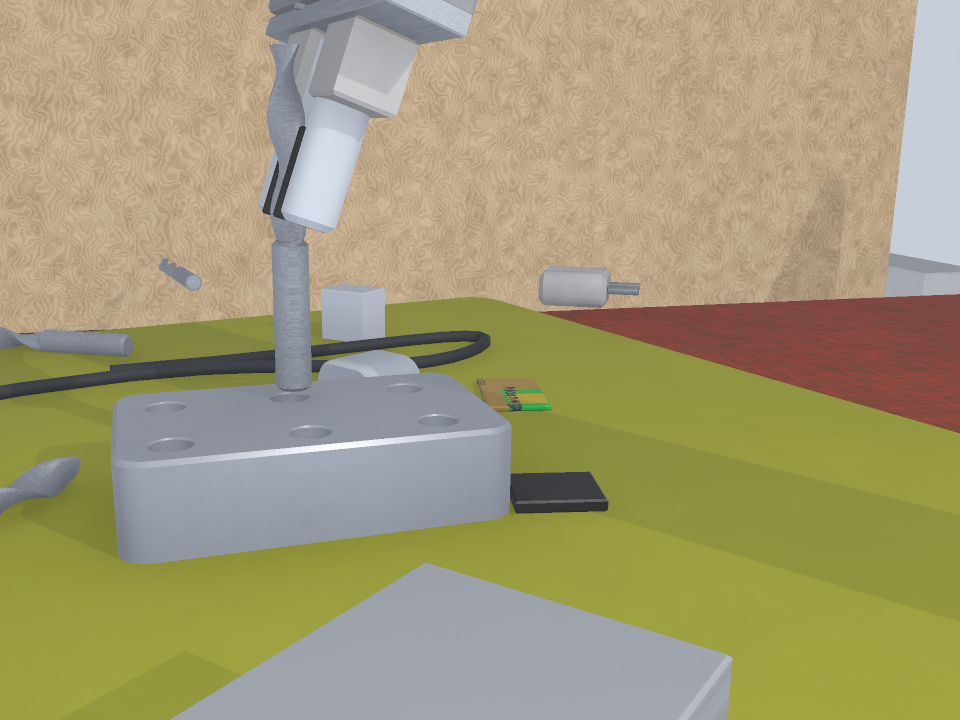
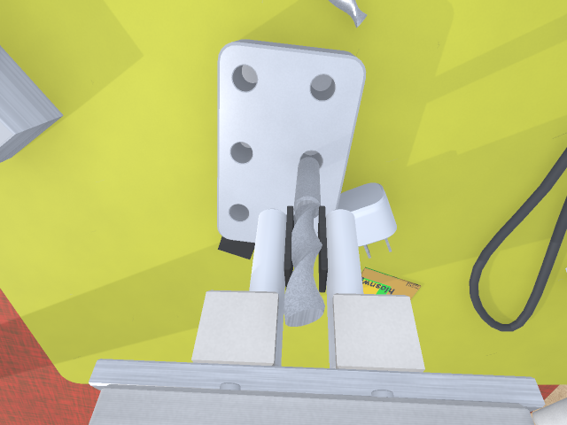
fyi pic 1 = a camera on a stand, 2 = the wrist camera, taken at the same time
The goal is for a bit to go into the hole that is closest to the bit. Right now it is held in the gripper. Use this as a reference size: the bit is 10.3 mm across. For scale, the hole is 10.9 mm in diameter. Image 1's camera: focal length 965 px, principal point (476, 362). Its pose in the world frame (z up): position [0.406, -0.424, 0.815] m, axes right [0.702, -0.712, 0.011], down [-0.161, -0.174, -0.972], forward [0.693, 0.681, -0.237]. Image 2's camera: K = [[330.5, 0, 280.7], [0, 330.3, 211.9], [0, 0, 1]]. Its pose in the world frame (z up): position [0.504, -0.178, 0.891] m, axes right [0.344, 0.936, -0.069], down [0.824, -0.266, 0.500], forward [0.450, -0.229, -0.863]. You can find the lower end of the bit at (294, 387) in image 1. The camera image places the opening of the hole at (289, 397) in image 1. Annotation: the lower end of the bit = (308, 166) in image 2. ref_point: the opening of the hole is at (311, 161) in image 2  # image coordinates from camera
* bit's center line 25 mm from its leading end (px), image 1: (291, 303)
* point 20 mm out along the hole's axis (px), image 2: (311, 178)
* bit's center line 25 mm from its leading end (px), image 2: (307, 188)
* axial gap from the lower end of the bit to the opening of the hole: 3 mm
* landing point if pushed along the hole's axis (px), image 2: (308, 163)
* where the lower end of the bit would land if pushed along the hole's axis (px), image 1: (294, 398)
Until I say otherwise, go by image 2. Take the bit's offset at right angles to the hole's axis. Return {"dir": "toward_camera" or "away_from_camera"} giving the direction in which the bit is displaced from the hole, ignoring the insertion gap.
{"dir": "away_from_camera"}
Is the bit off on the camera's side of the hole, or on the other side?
the other side
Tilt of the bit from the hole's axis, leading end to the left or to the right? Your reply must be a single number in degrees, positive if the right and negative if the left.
1
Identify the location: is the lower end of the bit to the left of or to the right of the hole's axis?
left
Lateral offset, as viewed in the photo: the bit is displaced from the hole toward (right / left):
Left
